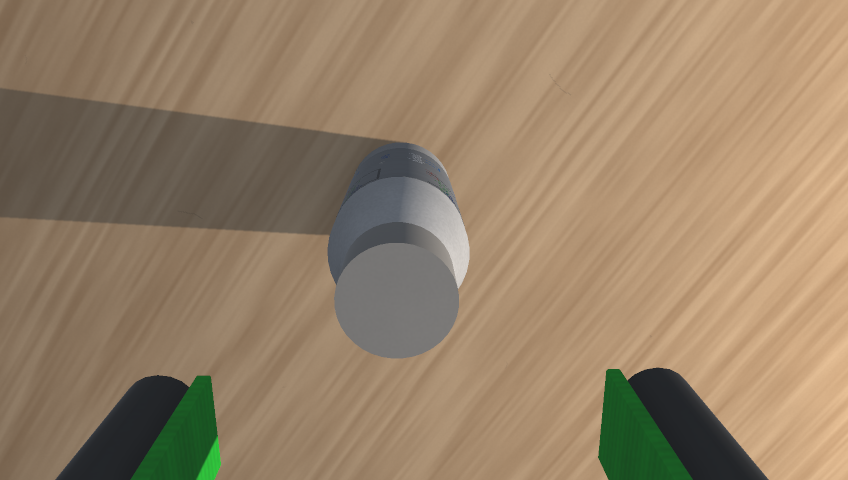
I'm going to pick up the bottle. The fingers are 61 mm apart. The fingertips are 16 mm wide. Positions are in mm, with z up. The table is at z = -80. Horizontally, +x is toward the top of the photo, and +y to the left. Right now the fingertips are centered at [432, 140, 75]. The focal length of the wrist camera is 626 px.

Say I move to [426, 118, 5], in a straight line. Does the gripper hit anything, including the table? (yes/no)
yes
